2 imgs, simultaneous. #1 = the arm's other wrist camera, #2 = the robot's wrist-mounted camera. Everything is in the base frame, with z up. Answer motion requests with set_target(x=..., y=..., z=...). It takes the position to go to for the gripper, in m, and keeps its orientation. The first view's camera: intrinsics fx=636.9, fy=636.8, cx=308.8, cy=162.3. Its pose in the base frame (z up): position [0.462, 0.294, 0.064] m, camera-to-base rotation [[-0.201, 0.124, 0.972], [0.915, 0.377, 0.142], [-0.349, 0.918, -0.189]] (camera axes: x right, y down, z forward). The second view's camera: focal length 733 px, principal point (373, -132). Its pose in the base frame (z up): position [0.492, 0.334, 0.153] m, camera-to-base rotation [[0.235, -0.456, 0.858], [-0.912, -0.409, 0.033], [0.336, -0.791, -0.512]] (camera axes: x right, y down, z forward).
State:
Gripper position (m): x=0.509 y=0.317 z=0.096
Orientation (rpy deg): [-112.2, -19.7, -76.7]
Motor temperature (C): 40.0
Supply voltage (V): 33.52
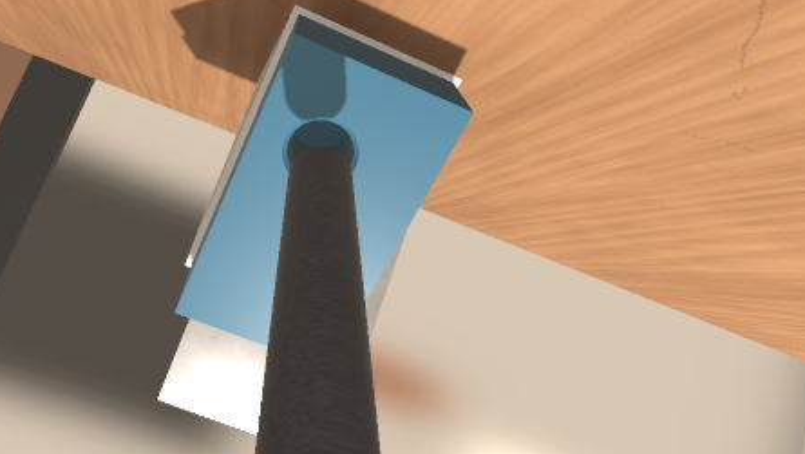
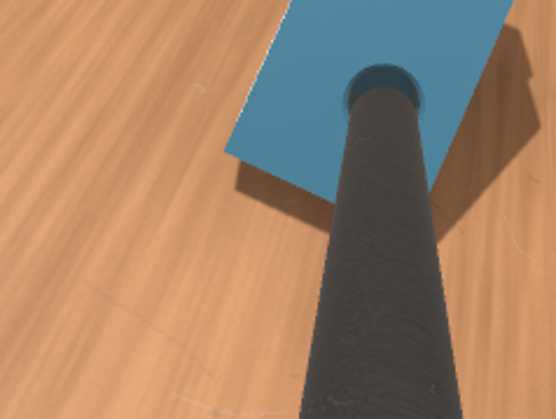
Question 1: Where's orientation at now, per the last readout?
[-112.2, -19.7, -76.7]
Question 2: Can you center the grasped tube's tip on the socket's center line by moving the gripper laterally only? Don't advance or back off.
set_target(x=0.509, y=0.317, z=0.096)
